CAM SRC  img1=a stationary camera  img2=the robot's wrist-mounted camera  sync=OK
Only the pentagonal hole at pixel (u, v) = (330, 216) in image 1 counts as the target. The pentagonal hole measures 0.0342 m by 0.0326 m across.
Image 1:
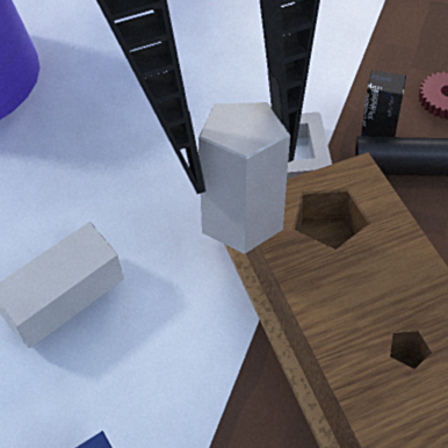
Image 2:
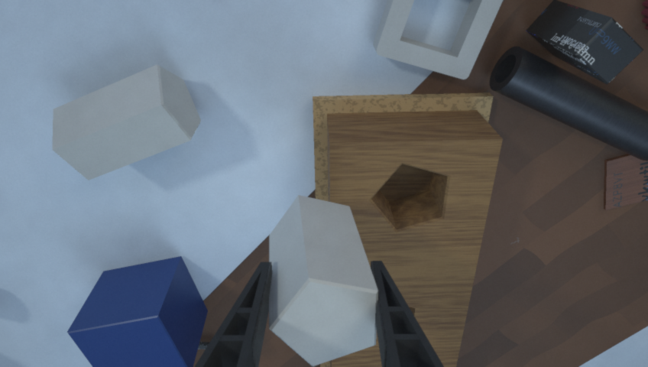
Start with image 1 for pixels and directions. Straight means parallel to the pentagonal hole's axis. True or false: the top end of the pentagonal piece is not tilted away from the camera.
False
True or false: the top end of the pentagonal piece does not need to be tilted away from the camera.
True
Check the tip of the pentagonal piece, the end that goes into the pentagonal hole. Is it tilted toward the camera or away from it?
Toward the camera
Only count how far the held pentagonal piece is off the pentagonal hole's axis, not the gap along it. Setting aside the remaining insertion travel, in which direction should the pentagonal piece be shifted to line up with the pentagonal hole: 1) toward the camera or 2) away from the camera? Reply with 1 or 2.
2
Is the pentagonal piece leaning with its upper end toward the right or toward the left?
Its upper end is leaning toward the right.
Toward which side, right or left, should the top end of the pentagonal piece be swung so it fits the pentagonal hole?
left
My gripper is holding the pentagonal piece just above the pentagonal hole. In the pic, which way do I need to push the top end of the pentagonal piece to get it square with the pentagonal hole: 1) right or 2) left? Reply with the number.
2
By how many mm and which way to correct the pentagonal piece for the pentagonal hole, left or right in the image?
39 mm right
